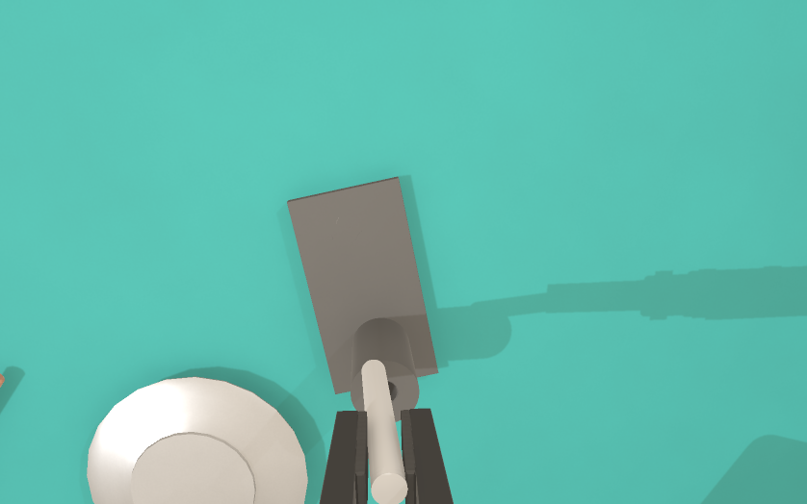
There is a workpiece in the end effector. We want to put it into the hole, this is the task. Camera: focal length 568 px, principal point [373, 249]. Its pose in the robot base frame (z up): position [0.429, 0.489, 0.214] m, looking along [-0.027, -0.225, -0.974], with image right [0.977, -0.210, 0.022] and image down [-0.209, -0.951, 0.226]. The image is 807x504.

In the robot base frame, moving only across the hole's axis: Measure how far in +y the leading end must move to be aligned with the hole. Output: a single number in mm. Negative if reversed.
-9.1
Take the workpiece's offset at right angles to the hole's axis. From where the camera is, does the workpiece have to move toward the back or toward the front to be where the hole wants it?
back
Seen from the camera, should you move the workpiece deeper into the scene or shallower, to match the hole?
Deeper
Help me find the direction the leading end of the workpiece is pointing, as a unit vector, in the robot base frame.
[-0.04, -0.05, -1.00]
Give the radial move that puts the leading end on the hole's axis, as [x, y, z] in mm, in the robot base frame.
[1.9, -9.1, 0.0]
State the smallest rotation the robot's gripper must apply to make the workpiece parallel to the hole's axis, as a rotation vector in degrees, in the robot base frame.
[3, -2, 0]
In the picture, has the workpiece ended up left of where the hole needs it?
Yes
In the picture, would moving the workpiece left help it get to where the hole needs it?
No
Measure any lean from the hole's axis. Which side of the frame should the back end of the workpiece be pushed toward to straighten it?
Left
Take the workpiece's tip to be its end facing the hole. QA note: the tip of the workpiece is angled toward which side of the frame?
Left
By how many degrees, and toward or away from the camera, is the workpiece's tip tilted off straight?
3.0 degrees, away from the camera.
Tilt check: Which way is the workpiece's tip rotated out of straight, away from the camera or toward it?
The tip is rotated 3.0° away from the camera.
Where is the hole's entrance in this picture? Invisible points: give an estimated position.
[384, 392]
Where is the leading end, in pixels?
[373, 370]
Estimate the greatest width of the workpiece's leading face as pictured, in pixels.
24 px
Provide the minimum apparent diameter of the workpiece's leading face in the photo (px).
22 px
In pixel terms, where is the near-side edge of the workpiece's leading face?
[372, 359]
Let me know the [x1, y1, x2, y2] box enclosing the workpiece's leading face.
[361, 359, 385, 382]
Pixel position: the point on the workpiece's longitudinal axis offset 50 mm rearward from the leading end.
[384, 453]
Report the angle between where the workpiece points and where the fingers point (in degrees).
6.6°
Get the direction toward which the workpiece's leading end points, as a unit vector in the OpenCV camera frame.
[-0.05, -0.17, 0.98]
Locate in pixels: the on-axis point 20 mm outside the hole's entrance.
[387, 425]
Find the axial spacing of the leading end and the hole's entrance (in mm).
1.7 mm
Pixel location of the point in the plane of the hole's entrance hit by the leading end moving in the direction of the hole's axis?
[373, 368]
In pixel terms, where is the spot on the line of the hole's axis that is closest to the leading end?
[385, 395]
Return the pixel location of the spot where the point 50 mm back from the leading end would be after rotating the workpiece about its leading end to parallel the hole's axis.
[378, 464]
